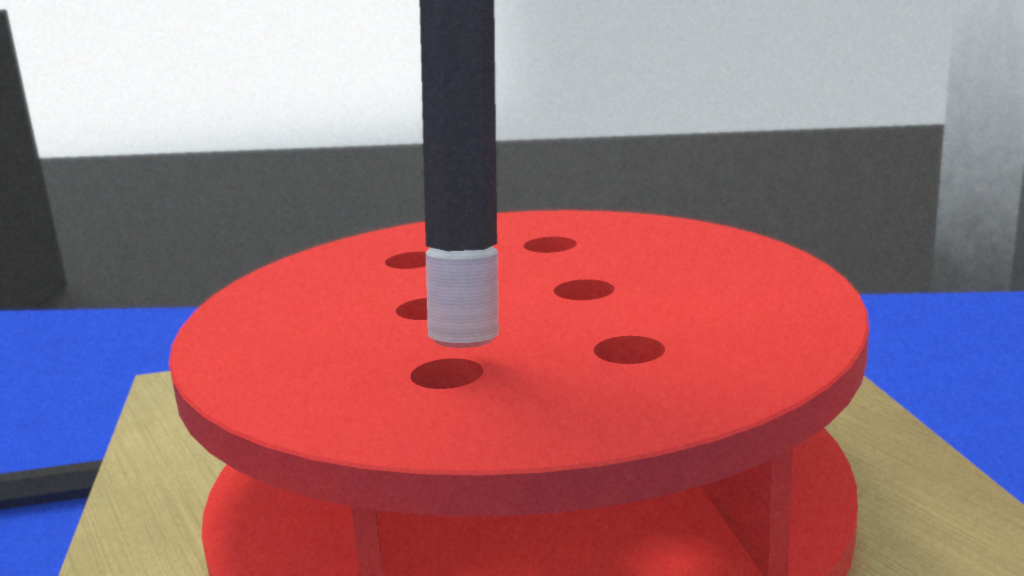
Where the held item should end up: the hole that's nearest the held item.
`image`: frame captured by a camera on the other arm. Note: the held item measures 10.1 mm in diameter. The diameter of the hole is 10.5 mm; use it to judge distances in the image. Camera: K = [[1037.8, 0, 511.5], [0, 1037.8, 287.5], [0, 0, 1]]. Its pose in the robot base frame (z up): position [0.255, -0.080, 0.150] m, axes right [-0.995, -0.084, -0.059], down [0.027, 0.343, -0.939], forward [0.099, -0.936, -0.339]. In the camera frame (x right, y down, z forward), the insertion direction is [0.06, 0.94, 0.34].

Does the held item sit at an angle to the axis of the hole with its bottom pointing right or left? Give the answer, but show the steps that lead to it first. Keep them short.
Bottom at (463, 340)
30 mm back along its center line: (459, 128)
If it were straight, that would be at (446, 132)
The difference has a component of 13.7 px right
At about 7.41 px/mm, that's 13.7 / 7.41 = 1.8 mm
Its back end leans asin(1.8 / 30) = 3° that way, so its bottom points left
Answer: left
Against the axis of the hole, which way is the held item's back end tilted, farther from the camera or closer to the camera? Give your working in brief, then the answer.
If it were straight, the held item would be seen about 68° from end-on
It's seen about 75° from end-on
Its back end leans 75 - 68 = 7° farther from the camera, so its bottom points closer to the camera
Answer: farther
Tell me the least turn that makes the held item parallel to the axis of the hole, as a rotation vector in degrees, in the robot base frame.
[-8, 2, 0]
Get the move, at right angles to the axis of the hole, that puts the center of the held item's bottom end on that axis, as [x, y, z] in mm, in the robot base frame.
[2.7, 1.0, 0.0]
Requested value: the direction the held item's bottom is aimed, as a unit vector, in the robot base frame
[0.04, 0.13, -0.99]
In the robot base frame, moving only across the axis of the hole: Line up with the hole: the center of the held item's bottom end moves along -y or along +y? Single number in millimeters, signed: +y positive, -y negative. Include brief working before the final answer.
Move right ≈ -2.8 mm, along [-0.99, -0.17, 0.00]
Move farther from the camera ≈ -0.5 mm, along [0.17, -0.99, 0.00]
y: -2.8 × -0.17 + -0.5 × -0.99 = 1.0 mm
Answer: 1.0
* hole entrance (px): (446, 373)
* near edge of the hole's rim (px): (447, 388)
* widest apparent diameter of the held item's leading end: 57 px
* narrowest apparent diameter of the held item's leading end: 15 px
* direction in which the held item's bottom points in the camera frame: [0.01, 0.98, 0.21]
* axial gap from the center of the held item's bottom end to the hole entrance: 4.6 mm
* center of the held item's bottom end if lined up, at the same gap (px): (444, 343)
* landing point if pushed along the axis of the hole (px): (465, 369)
